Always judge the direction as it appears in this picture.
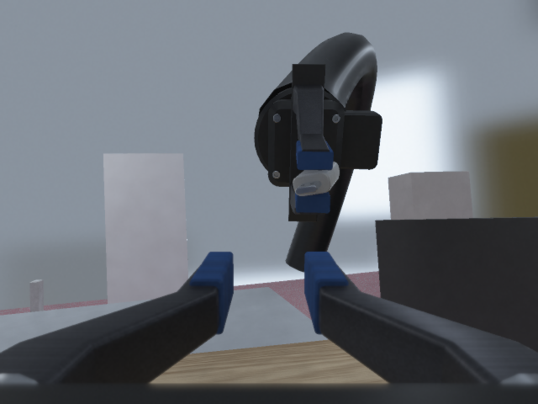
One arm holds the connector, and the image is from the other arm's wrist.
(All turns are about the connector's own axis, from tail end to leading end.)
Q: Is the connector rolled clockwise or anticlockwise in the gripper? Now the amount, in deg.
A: 16° anticlockwise

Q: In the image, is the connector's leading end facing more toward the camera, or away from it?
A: toward
